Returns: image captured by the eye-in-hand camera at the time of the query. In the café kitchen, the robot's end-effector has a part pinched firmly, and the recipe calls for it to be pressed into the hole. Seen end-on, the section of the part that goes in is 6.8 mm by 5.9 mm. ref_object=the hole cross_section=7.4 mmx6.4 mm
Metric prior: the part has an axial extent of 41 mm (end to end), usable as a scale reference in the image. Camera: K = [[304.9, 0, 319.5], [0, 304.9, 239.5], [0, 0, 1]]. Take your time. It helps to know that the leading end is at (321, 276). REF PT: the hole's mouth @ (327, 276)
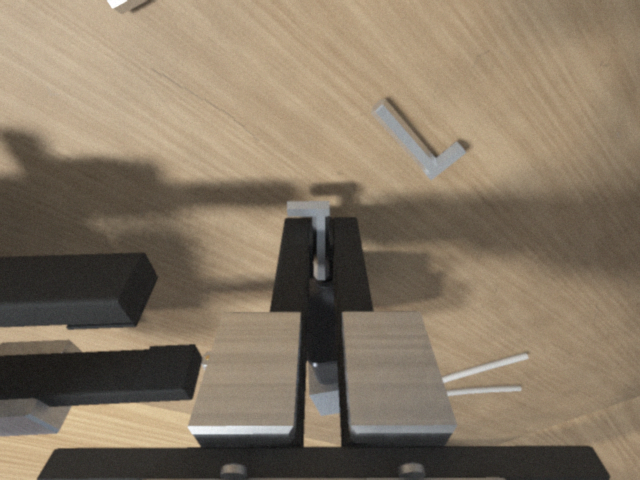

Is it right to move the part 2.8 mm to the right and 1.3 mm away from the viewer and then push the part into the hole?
Not yet. Swing the part's rear end 12° to the left, pivoting on its leading end. Roll it 3° anticlockwise, as seen from its rear end. Then make that move, and guide it straight in.
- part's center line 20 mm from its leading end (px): (321, 242)
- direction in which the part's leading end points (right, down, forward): [0.01, 0.79, 0.61]
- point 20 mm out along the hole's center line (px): (318, 246)
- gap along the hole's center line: 2.9 mm
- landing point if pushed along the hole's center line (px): (322, 280)
